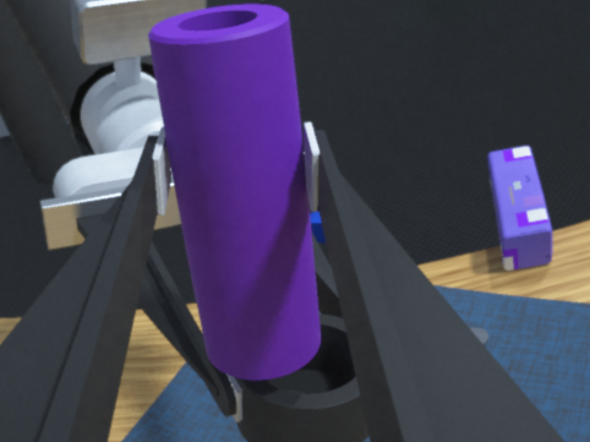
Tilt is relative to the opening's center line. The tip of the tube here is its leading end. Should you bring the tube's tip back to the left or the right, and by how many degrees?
The left, 5.6°
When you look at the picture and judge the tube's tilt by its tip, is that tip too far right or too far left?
The tip is too far right.
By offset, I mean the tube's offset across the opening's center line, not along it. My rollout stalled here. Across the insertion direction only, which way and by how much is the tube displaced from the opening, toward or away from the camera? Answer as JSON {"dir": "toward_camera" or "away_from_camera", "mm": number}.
{"dir": "toward_camera", "mm": 6}
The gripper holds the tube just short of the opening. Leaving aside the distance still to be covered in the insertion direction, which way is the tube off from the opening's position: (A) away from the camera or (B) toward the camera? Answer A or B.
B
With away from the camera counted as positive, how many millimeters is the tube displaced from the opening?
-6 mm
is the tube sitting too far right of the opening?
no
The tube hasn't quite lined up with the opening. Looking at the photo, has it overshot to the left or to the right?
It has overshot to the left.
